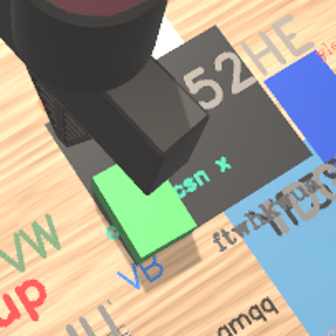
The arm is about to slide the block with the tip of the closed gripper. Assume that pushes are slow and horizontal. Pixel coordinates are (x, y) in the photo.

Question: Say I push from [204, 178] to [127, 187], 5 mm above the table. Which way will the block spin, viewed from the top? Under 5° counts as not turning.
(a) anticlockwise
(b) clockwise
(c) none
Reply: a
